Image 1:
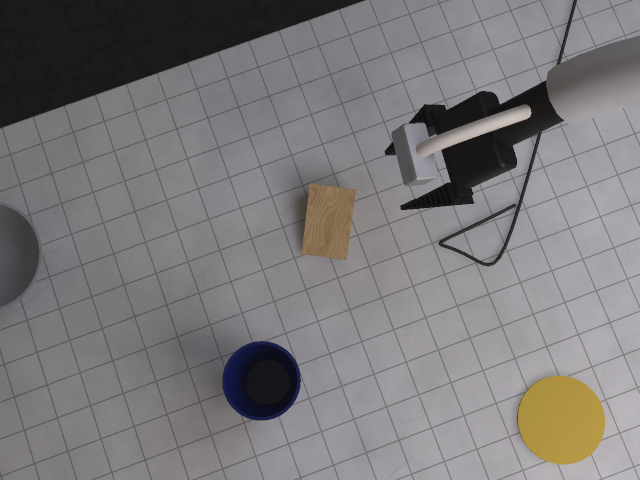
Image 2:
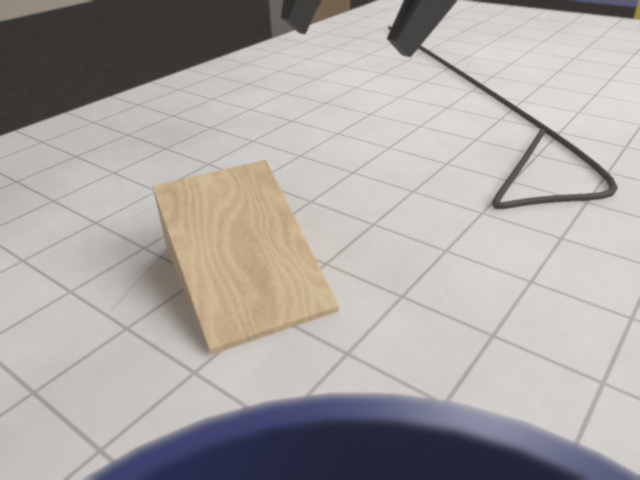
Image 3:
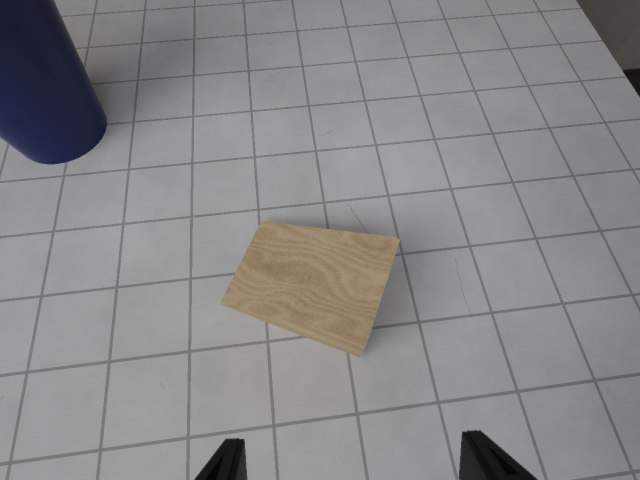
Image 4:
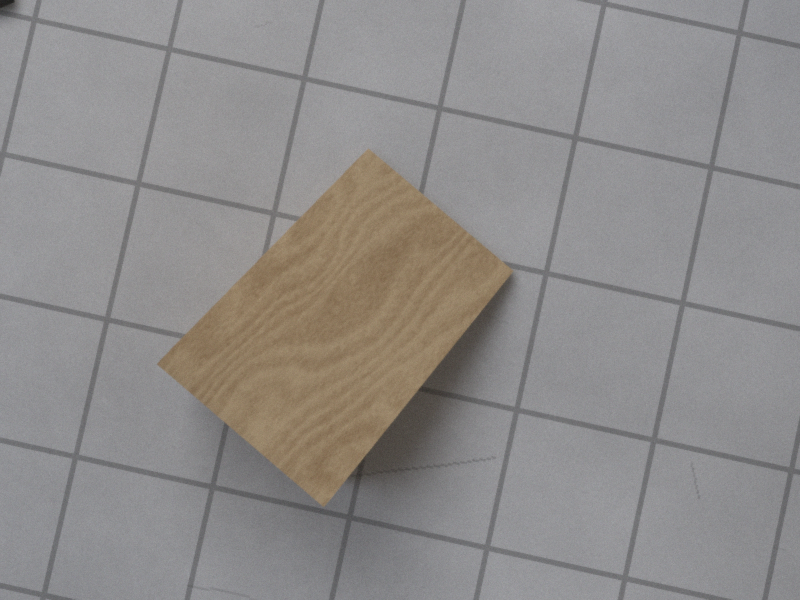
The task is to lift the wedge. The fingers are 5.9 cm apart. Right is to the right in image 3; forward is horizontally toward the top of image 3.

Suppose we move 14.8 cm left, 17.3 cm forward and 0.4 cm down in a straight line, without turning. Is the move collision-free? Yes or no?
No
